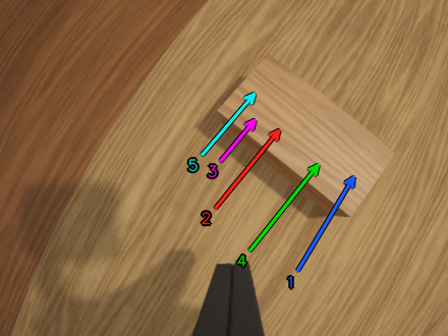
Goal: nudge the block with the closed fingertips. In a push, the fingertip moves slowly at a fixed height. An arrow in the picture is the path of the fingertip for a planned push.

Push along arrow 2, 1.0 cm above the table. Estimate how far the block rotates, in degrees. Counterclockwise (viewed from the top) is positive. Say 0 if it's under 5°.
-24
